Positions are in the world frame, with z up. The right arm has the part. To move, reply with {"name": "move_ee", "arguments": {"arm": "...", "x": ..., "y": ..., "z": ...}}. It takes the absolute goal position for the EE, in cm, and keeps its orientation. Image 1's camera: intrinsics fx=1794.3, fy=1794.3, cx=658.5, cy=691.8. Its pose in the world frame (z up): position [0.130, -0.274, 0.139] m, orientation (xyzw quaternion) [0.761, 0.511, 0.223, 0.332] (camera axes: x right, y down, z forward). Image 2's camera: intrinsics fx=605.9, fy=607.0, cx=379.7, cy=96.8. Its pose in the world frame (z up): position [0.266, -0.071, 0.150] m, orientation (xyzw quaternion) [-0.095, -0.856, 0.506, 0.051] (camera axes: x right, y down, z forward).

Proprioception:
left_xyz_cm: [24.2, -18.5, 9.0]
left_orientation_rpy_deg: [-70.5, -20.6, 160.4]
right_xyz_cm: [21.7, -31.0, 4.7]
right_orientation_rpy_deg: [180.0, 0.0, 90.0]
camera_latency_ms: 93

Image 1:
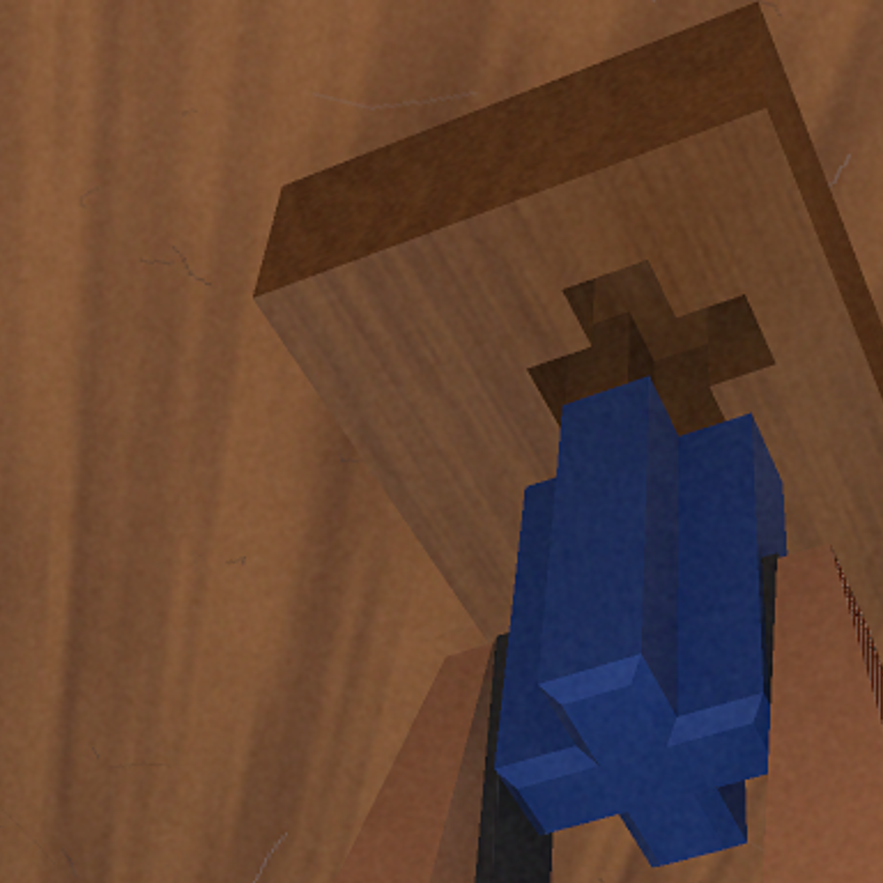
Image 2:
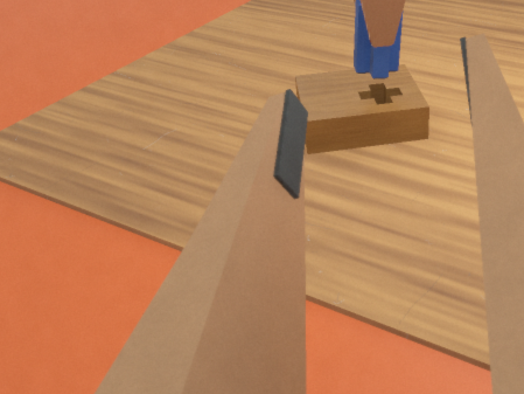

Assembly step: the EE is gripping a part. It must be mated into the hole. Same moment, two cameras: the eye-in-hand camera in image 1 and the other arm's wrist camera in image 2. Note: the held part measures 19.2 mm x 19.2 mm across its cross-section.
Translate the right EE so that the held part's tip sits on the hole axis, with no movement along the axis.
{"name": "move_ee", "arguments": {"arm": "right", "x": 21.5, "y": -30.9, "z": 4.7}}
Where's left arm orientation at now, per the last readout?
[-70.5, -20.6, 160.4]
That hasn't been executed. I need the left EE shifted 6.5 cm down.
{"name": "move_ee", "arguments": {"arm": "left", "x": 24.2, "y": -18.5, "z": 2.5}}
